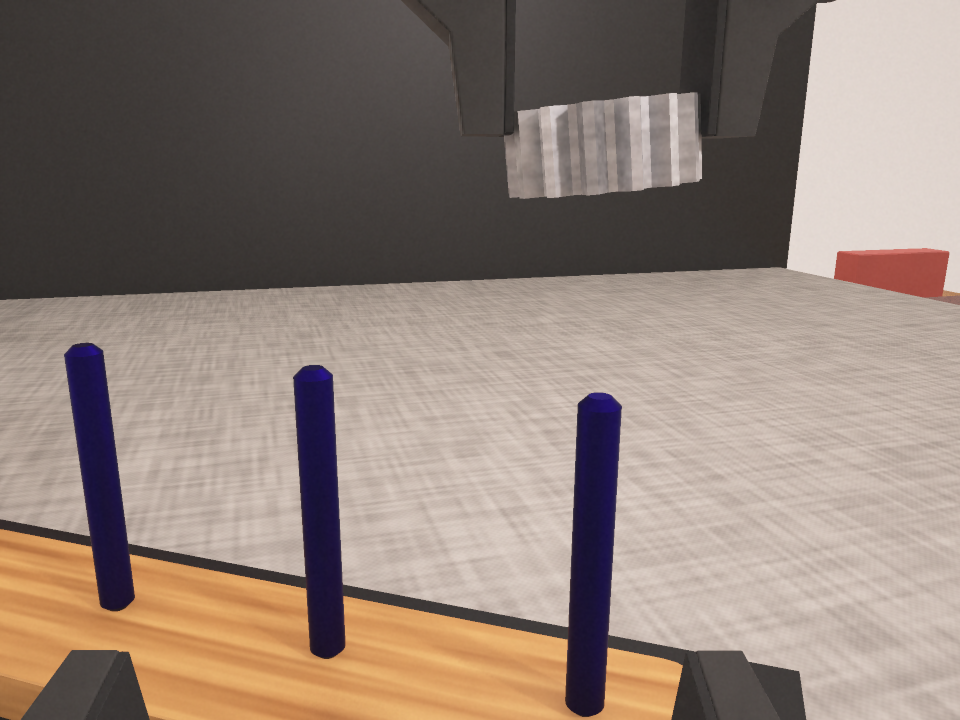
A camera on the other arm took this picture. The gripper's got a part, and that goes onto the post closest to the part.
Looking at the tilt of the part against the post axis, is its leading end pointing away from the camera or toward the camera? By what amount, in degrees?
1 deg away
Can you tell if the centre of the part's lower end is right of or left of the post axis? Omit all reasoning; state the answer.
left
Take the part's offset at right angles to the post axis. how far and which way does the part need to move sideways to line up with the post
1.1 mm right
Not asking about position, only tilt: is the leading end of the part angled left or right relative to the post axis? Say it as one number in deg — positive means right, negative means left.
6
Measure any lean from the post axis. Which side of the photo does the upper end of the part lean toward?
The left.
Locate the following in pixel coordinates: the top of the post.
[600, 396]
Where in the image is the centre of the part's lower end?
[603, 187]
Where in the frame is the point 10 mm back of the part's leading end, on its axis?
[600, 124]
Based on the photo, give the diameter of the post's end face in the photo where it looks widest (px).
24
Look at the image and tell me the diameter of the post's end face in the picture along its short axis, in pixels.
7
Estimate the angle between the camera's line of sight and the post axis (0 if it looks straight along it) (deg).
72
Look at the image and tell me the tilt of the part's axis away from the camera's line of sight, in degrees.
87
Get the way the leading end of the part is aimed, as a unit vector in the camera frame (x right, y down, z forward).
[0.10, 0.96, 0.26]
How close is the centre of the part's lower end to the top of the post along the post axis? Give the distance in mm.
35.7 mm
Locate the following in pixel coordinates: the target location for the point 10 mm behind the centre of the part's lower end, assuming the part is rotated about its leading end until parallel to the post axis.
[606, 123]
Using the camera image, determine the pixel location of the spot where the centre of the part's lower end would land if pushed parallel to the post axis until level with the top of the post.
[593, 395]
